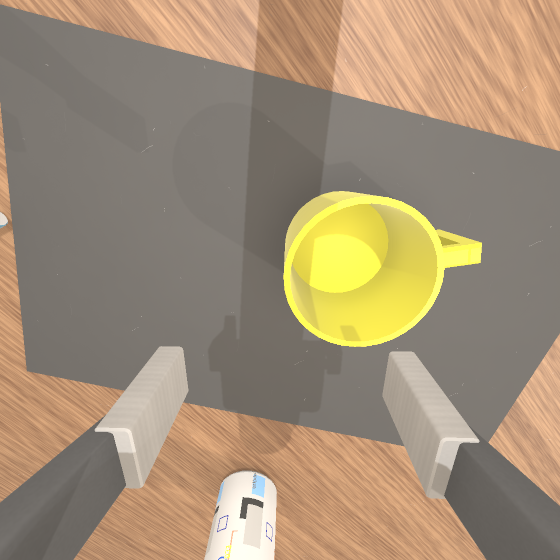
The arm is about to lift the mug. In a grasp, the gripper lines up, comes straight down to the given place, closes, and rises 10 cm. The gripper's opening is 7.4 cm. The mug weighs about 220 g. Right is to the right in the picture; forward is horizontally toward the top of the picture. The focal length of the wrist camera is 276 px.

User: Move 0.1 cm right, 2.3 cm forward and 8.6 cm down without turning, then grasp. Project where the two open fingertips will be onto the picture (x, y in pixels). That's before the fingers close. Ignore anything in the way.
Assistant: [230, 253] and [345, 255]

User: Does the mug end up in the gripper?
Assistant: Yes
